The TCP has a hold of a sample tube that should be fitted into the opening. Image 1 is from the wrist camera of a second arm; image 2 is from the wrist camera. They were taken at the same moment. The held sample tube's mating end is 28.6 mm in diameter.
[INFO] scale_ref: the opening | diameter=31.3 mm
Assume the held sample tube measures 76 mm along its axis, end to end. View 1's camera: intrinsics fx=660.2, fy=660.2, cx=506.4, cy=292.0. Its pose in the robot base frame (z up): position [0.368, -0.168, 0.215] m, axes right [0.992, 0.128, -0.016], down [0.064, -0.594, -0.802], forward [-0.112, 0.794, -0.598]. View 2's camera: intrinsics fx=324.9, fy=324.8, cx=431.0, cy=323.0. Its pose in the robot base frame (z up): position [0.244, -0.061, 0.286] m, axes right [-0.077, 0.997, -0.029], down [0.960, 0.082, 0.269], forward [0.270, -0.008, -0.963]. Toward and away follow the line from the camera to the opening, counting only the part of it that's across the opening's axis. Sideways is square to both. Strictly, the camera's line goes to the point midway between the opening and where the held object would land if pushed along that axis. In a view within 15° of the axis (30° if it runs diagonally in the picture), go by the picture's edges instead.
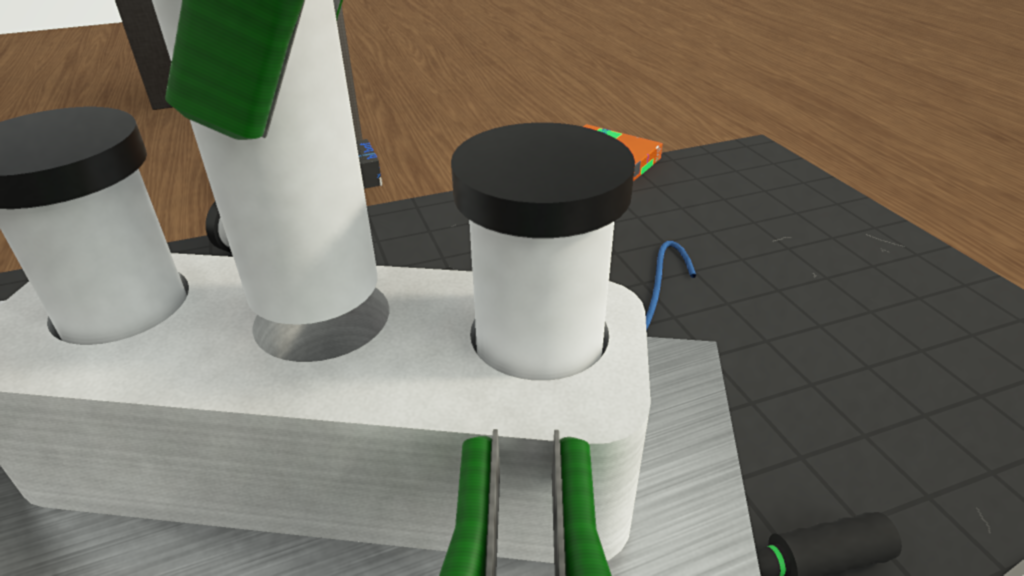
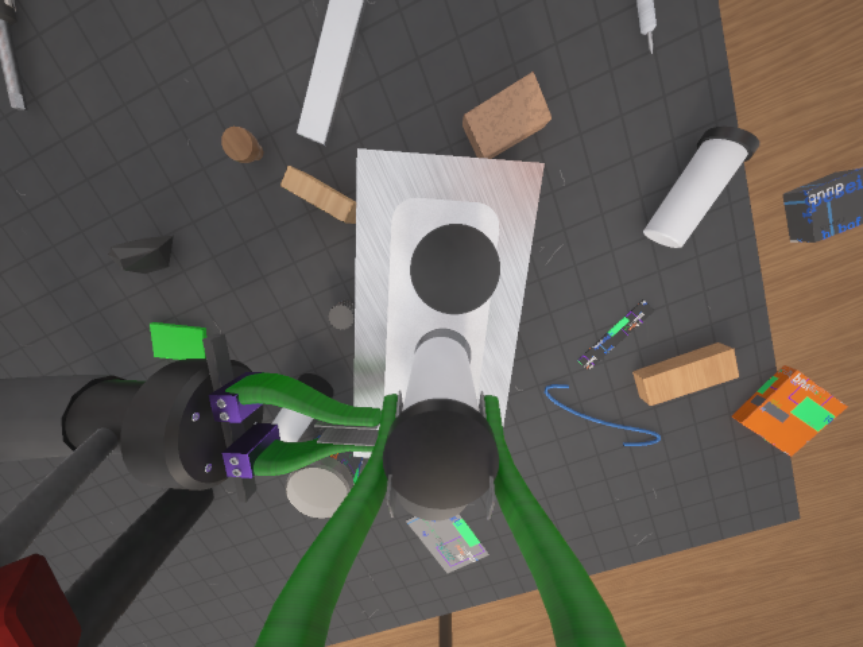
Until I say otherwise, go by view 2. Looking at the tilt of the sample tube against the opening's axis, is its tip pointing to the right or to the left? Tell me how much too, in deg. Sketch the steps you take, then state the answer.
Tip at (440, 362)
50 mm back along its center line: (440, 414)
If it were straight, that would be at (440, 414)
The difference has a component of 0.0 px to the right
At about 2.69 px/mm, that's 0.0 / 2.69 = 0.0 mm
Its rear end leans asin(0.0 / 50) = 0° that way
Final answer: 0°

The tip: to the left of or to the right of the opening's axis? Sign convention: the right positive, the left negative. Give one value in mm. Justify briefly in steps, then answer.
Tip at (440, 362), opening at (442, 355)
Gap along the axis ≈ 9.2 mm
Pushed straight in, it lands at (440, 355)
Its miss has a component of 1.9 px to the left
Scale that way ≈ 1.83 px/mm
Offset = 1.9 / 1.83 = 1.0 mm
Final answer: -1.0
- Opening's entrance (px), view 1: (322, 316)
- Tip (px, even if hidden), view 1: (314, 287)
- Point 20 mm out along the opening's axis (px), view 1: (305, 244)
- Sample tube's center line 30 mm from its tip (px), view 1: (285, 164)
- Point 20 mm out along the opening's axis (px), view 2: (443, 370)
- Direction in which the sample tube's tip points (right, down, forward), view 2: [0.03, -0.27, 0.96]
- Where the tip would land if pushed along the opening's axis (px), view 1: (321, 319)
